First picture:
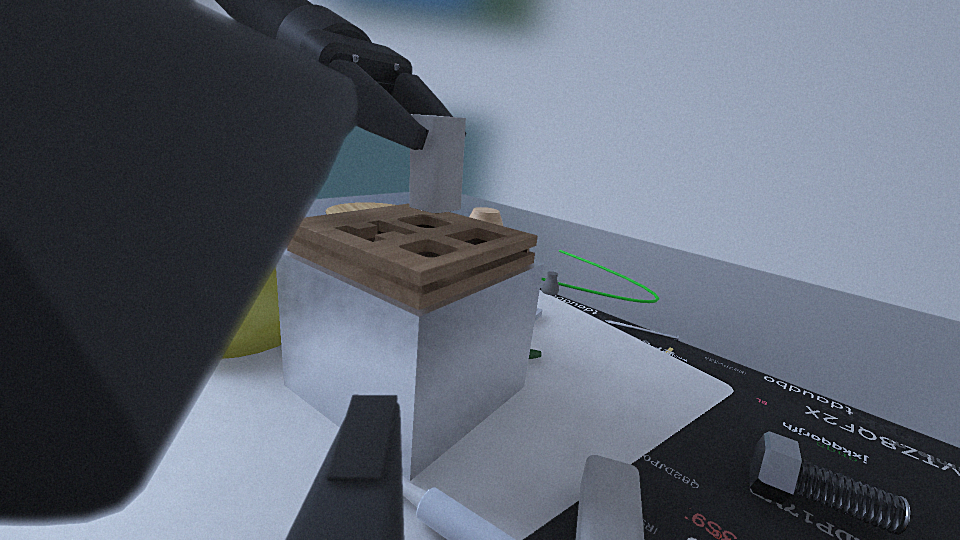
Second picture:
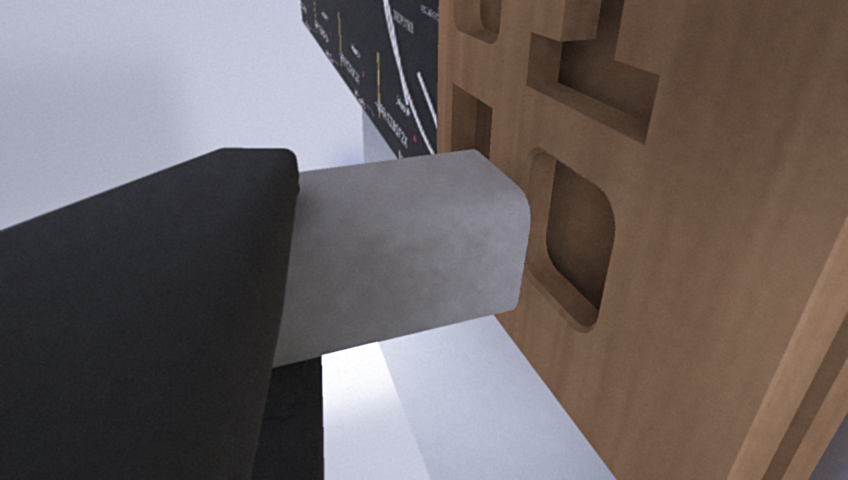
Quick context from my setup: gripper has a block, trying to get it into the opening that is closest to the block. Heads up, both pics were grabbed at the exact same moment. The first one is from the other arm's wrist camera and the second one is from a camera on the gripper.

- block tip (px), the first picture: (435, 207)
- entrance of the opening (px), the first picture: (425, 220)
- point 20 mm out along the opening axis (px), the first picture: (427, 191)
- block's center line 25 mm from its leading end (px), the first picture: (436, 168)
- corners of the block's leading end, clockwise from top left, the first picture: (405, 206), (434, 202), (464, 209), (435, 214)
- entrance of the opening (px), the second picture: (557, 238)
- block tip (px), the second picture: (491, 228)
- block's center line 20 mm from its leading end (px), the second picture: (396, 245)
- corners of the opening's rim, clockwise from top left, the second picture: (528, 143), (617, 204), (588, 341), (515, 262)
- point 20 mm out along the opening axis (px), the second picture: (462, 257)
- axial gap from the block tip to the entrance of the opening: 11 mm
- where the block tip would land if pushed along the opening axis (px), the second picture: (537, 219)
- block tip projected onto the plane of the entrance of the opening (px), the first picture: (434, 223)

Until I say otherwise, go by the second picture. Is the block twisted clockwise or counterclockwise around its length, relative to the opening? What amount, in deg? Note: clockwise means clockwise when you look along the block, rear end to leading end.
clockwise, 2°

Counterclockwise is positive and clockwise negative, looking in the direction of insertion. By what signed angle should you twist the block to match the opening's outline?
+2°

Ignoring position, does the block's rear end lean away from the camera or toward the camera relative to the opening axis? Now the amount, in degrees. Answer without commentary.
toward, 2°

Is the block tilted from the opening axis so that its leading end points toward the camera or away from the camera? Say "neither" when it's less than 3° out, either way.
neither

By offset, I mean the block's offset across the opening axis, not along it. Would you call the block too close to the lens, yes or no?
No

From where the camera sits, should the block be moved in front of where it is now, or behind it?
in front

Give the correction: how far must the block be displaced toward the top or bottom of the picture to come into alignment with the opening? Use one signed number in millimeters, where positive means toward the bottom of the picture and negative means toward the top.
+4 mm

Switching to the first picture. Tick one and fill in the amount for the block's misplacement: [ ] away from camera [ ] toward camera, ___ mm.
Toward camera, 5 mm

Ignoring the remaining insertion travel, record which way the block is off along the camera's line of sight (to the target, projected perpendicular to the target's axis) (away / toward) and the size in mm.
Toward, 5 mm
